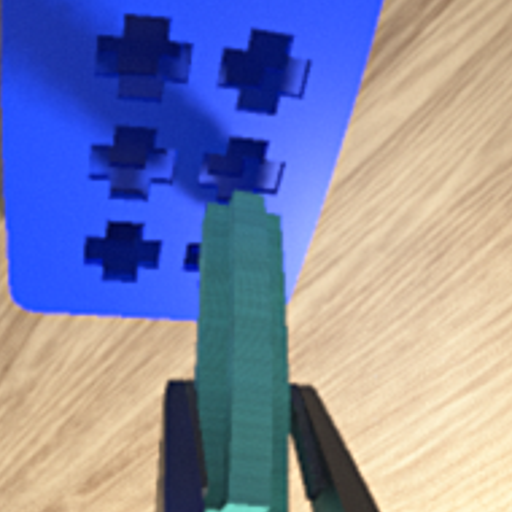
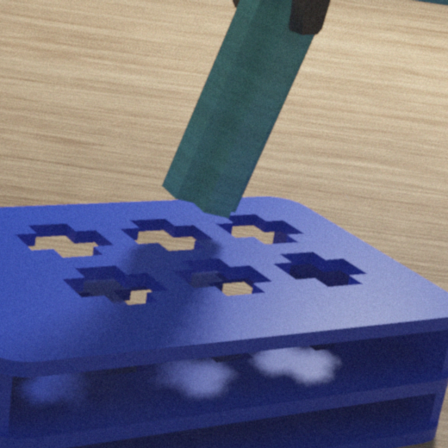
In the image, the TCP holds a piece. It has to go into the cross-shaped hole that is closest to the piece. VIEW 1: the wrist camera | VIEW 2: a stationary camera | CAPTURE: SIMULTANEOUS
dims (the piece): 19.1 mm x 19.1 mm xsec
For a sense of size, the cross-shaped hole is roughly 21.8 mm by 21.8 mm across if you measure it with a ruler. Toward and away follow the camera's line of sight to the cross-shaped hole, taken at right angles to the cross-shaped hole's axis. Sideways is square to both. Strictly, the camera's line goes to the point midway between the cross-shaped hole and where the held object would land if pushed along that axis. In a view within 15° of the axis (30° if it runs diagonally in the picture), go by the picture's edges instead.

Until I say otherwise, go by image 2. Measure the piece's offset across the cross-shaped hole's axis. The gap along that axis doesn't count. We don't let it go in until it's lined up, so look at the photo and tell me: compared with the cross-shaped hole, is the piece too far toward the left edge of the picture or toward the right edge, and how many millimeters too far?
Toward the right edge, 6.8 mm
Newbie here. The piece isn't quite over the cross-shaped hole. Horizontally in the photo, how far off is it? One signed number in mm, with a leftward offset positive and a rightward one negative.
-6.8 mm
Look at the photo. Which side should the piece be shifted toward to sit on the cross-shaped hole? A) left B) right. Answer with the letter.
A
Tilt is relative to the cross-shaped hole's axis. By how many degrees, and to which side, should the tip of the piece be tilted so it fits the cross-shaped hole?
15° to the right
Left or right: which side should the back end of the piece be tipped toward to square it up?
Left
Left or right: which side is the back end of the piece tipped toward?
Right
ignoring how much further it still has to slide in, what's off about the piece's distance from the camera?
it's too far
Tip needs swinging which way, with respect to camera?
Away from the camera.
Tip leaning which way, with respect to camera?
Toward the camera.
